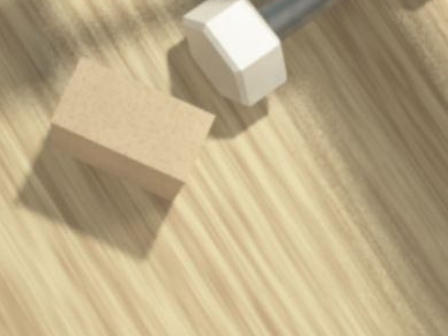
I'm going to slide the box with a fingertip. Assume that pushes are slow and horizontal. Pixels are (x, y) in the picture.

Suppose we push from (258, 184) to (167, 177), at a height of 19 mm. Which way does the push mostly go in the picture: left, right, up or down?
left

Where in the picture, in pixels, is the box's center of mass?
(129, 132)

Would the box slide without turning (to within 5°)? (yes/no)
no
